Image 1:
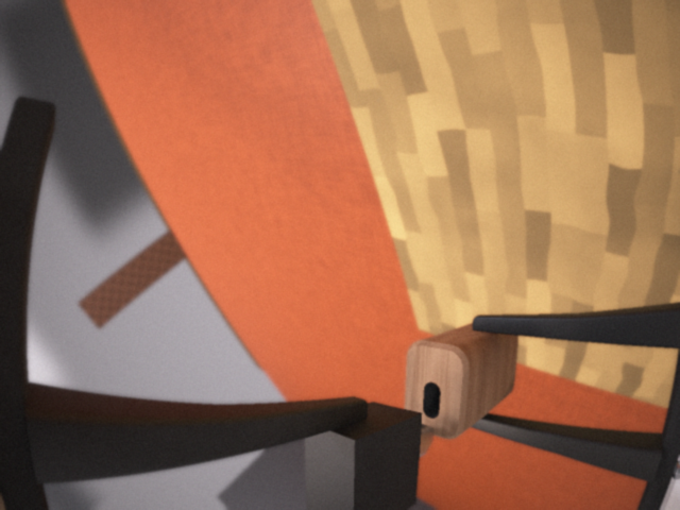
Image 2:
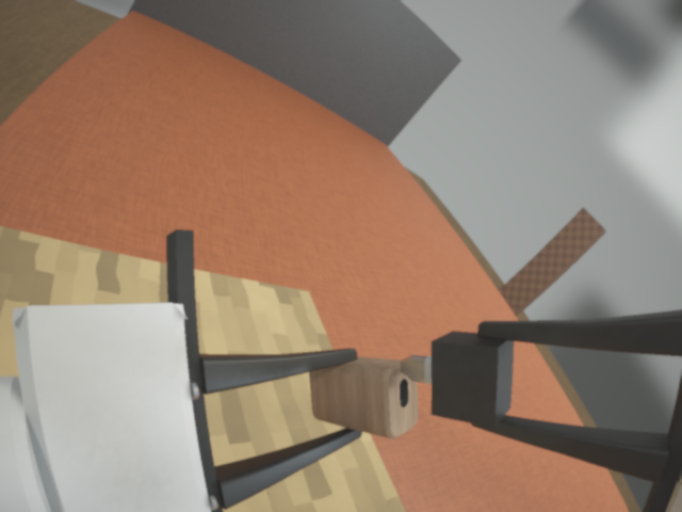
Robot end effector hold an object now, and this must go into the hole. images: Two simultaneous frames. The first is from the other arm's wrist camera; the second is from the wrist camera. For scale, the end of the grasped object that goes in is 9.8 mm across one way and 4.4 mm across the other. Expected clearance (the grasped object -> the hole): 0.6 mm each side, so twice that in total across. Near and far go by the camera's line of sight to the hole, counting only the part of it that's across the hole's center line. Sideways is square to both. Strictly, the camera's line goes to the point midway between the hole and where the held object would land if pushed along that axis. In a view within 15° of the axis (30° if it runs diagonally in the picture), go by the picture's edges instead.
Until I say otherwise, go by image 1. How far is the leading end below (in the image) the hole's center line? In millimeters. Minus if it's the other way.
8.3
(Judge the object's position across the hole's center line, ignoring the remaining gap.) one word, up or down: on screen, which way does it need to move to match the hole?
up
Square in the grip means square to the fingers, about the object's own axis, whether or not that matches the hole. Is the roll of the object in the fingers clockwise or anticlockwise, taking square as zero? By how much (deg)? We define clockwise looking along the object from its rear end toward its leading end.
Anticlockwise, 3 deg
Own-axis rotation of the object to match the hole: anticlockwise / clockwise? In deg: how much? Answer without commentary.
Clockwise, 4 deg
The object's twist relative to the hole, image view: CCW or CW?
CCW
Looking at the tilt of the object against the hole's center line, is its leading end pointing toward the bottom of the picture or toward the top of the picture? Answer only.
Down
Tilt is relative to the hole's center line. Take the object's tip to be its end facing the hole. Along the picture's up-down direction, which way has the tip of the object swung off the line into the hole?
Downward
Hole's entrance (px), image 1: (431, 400)
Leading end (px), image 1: (430, 434)
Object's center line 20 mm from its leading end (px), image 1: (384, 457)
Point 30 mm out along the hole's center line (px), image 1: (354, 439)
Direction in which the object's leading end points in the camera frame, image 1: [0.73, 0.07, 0.68]
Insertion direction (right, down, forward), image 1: [0.73, 0.00, 0.68]
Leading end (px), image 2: (402, 365)
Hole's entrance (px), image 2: (404, 393)
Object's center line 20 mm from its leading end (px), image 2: (452, 373)
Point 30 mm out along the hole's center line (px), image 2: (481, 401)
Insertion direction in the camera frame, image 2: [-0.72, 0.12, 0.69]
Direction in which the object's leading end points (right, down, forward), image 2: [-0.72, 0.04, 0.69]
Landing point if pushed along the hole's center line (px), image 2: (401, 365)
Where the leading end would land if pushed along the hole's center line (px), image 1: (431, 434)
